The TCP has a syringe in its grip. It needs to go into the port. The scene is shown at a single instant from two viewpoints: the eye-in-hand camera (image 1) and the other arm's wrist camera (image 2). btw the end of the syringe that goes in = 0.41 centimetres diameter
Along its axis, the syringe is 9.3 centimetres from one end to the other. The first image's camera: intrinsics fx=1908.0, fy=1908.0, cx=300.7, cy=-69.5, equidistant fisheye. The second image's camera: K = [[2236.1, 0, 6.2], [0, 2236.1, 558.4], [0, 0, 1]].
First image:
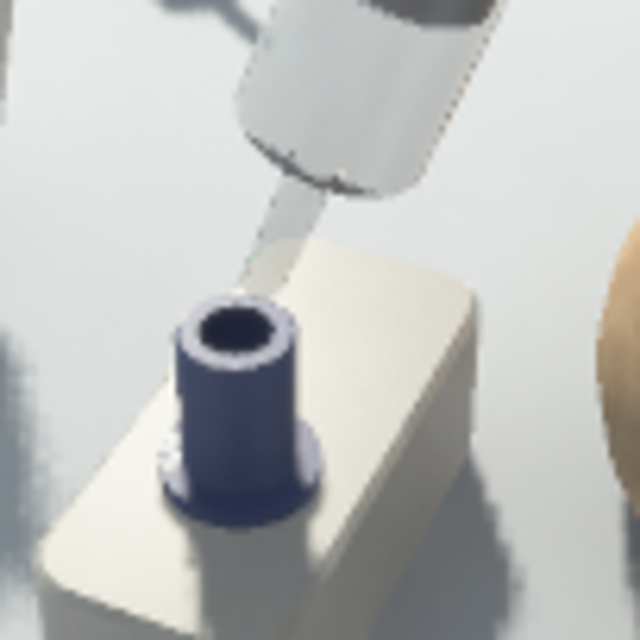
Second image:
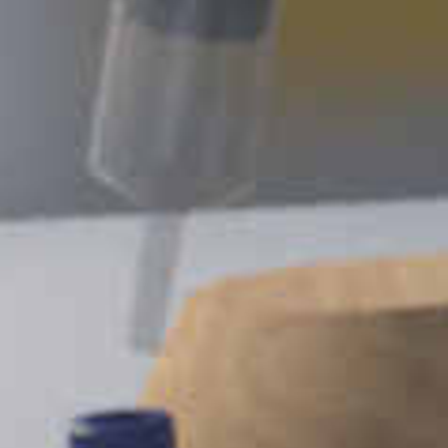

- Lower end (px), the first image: (258, 287)
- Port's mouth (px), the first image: (235, 330)
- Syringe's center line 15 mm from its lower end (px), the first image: (324, 143)
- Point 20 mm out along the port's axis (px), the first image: (230, 130)
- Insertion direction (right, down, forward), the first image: [0.00, 0.87, 0.49]
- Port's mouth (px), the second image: (120, 417)
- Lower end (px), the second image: (141, 351)
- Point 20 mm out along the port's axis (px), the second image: (102, 201)
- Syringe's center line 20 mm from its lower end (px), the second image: (176, 138)
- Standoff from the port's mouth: 5.9 mm
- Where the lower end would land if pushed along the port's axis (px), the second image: (146, 414)
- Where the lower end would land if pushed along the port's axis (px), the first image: (260, 343)
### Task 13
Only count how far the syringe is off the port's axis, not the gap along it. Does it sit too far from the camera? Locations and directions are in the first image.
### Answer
No.
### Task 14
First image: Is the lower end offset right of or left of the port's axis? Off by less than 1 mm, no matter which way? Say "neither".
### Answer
Right
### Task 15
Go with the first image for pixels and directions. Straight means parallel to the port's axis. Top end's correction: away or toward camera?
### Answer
away
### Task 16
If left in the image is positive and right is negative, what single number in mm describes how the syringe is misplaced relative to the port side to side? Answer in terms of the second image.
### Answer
-2.5 mm
